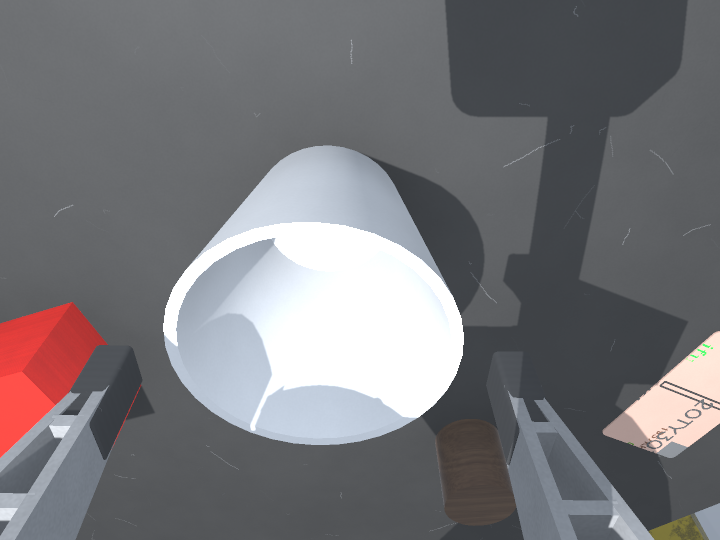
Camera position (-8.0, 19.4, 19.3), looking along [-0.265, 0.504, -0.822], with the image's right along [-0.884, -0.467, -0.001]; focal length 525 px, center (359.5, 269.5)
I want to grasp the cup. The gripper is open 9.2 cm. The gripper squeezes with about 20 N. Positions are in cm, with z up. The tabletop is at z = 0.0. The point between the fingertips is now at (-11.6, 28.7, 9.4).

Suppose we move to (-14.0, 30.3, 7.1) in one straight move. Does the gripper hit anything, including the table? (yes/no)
yes

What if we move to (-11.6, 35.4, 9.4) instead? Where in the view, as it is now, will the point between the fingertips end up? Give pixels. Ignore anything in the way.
(227, 496)

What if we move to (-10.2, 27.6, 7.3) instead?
(291, 267)
